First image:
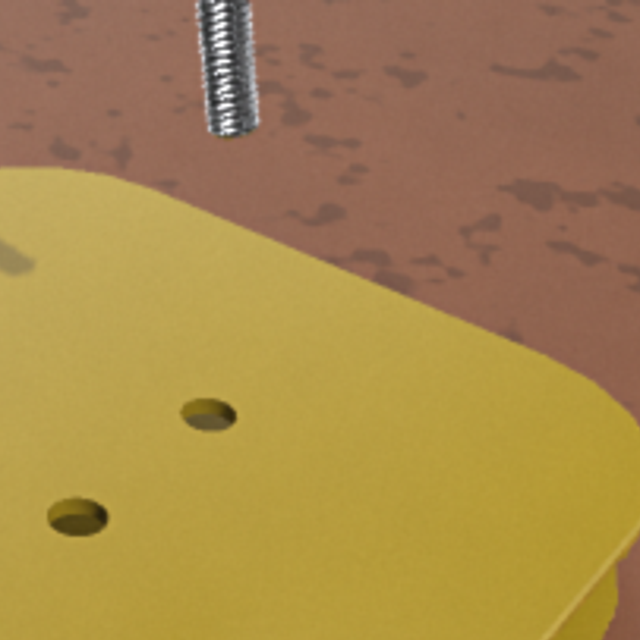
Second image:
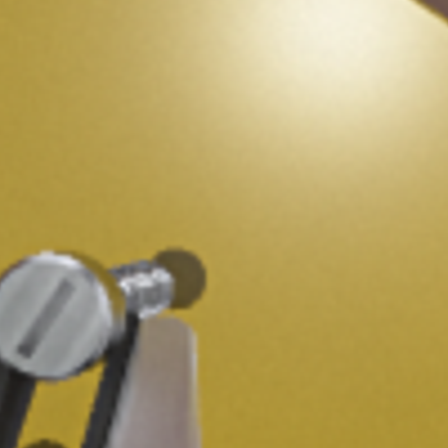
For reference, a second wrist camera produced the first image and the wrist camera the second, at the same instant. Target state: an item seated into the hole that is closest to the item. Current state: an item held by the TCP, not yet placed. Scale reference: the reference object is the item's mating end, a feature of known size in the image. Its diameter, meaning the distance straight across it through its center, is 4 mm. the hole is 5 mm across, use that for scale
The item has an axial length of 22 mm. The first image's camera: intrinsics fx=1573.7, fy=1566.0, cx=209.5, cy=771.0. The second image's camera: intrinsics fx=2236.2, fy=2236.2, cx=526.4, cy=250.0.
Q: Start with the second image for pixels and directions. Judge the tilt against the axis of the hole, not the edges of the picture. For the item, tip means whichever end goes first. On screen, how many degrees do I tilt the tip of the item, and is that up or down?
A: 2°, up

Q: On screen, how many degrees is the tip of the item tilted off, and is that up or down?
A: 2°, down

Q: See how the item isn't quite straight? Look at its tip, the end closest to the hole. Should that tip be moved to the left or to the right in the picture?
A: Left

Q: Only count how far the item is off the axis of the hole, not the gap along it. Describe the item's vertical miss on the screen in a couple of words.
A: Too far up

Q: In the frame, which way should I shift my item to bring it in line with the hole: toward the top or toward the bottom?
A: bottom
